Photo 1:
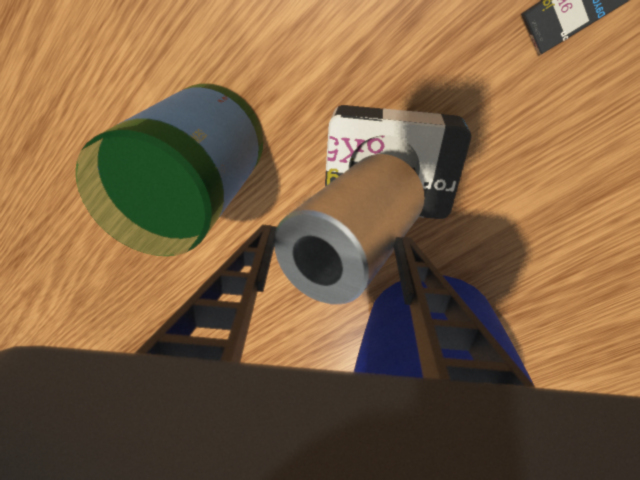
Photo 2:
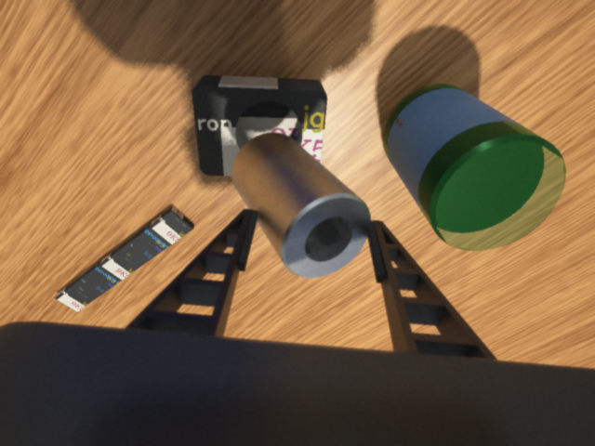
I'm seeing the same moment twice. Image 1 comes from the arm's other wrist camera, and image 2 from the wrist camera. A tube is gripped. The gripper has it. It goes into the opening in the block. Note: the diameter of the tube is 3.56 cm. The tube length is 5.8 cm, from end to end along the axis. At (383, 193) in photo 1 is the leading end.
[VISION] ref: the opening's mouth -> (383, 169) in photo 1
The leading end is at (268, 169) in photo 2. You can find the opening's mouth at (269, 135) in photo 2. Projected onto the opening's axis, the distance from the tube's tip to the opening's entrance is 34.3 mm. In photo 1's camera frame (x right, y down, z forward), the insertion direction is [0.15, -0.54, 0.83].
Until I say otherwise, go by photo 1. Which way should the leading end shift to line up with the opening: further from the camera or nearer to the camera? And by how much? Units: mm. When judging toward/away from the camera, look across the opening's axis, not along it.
Further, 3.4 mm

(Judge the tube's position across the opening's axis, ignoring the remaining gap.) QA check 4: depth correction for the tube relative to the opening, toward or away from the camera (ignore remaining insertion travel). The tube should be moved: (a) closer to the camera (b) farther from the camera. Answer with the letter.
b

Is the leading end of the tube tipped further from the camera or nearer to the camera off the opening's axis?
Further

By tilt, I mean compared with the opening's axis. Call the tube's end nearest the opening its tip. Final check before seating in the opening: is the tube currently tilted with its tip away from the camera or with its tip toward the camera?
It is tilted with its tip 3° away from the camera.

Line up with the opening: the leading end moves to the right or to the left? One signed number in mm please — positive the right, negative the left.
-0.4

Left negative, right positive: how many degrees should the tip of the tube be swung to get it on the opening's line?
-21°
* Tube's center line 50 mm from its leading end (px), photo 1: (329, 249)
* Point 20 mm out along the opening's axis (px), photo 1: (383, 186)
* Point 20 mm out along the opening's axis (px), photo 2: (269, 150)
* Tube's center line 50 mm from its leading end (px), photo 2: (318, 227)
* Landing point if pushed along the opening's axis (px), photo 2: (269, 141)
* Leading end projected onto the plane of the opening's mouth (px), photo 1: (384, 163)

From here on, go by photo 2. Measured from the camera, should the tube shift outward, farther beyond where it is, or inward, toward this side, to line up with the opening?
Inward

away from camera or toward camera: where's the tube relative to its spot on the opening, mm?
away from camera, 3.4 mm
